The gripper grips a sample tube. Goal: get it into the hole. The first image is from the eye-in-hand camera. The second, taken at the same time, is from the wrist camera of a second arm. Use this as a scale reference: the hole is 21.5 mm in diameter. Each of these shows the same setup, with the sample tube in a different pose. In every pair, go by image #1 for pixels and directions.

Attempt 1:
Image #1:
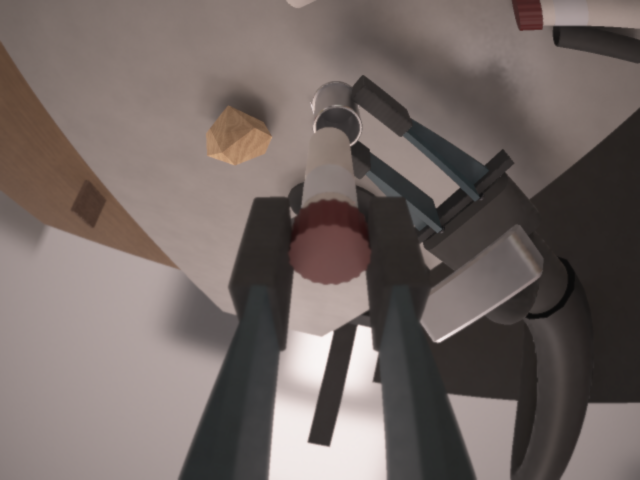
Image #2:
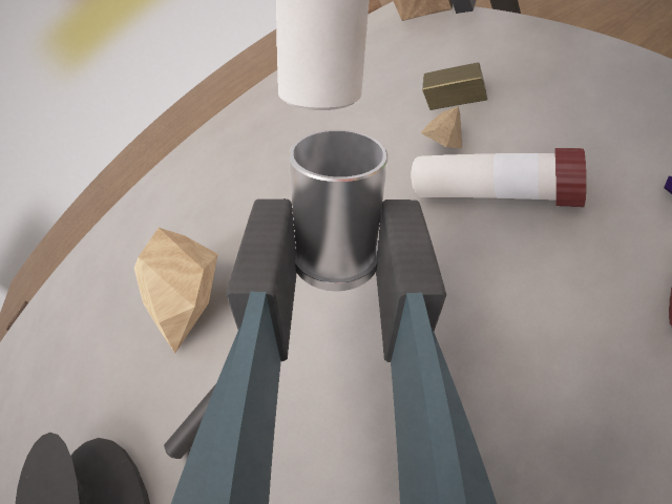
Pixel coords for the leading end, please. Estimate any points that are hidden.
[329, 145]
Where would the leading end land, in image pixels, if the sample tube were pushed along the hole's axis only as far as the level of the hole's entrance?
[329, 132]
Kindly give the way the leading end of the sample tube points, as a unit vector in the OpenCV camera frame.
[0.03, -0.65, 0.76]

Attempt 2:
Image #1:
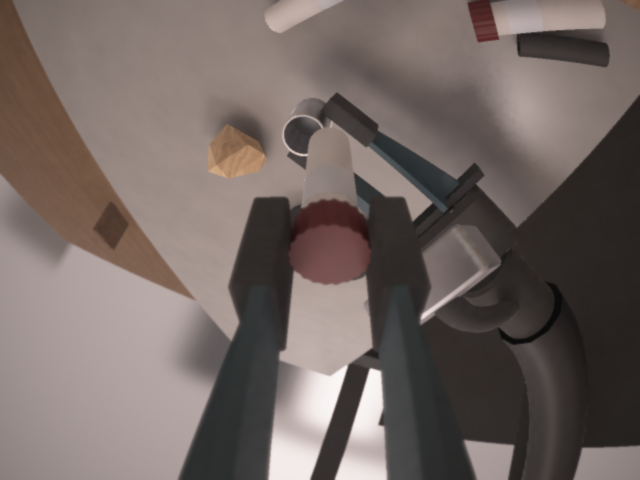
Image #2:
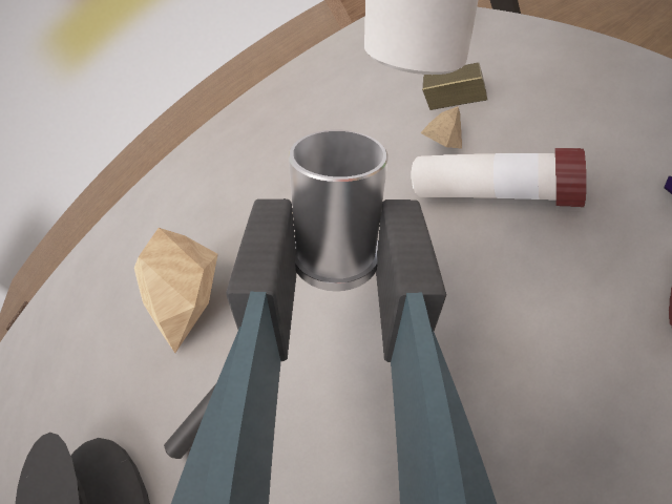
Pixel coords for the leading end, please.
[329, 145]
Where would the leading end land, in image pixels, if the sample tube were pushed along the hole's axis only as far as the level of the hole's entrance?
[333, 128]
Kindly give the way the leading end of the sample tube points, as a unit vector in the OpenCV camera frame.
[0.03, -0.65, 0.76]

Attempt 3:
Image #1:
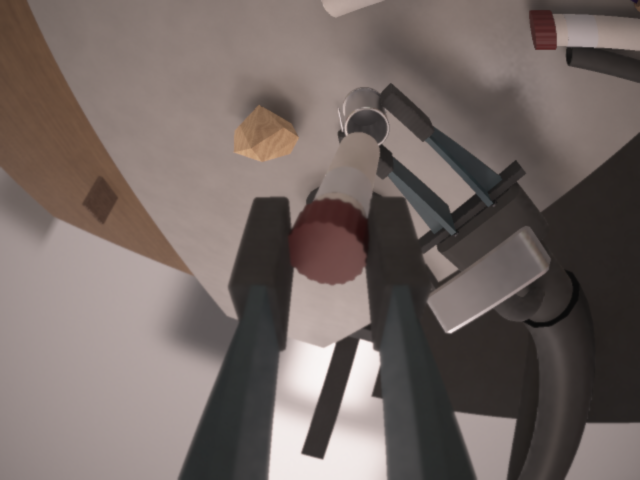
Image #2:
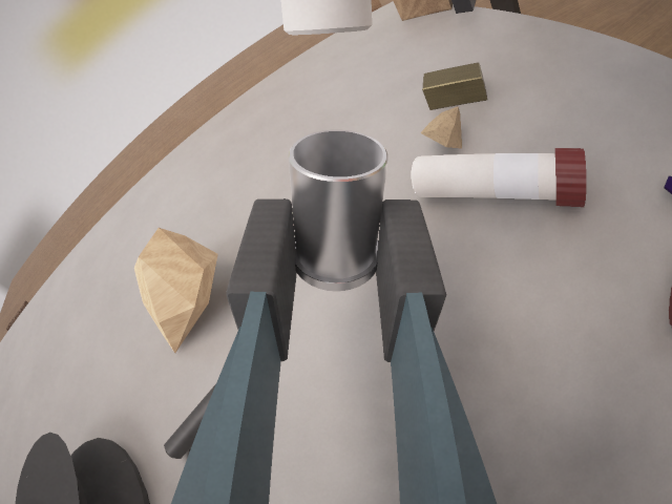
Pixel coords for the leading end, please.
[359, 150]
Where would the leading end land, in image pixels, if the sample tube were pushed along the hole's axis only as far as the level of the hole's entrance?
[358, 127]
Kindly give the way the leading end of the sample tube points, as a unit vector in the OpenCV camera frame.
[0.23, -0.61, 0.75]

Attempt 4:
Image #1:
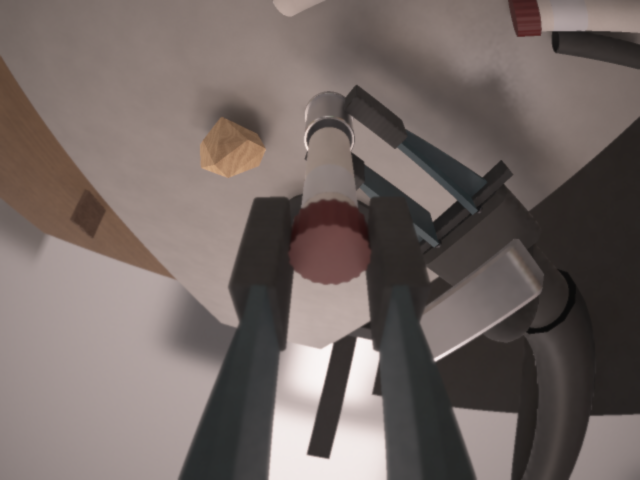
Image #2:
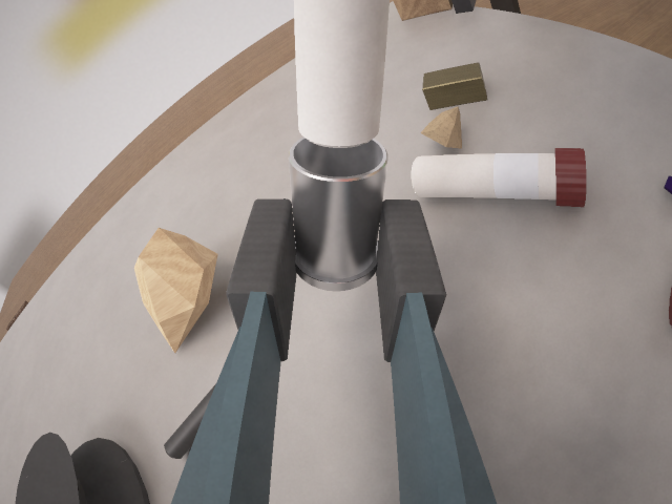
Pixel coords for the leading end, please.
[329, 145]
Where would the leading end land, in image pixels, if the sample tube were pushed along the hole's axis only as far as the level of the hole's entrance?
[329, 140]
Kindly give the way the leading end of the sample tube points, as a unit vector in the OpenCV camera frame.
[0.03, -0.65, 0.76]

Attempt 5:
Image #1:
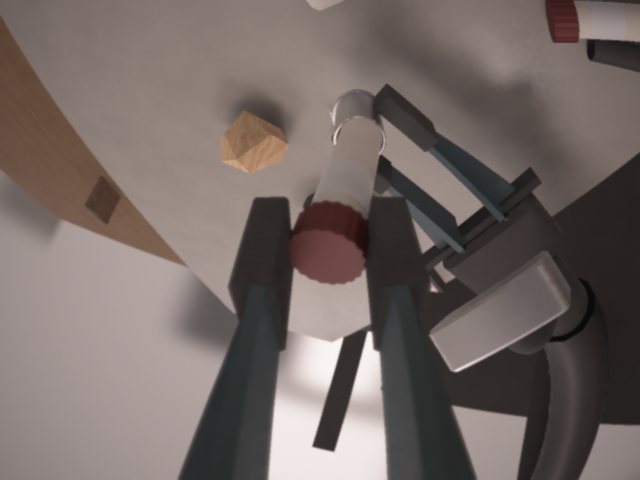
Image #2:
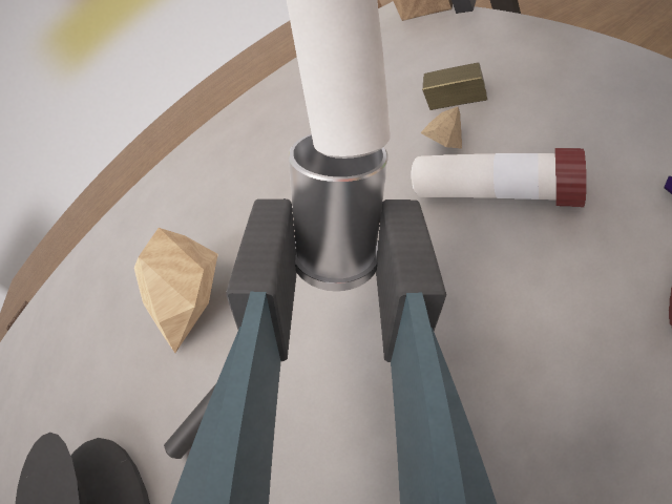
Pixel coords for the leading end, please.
[361, 135]
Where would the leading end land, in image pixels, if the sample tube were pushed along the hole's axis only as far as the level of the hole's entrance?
[361, 133]
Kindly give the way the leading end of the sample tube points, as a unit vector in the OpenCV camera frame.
[0.24, -0.71, 0.67]
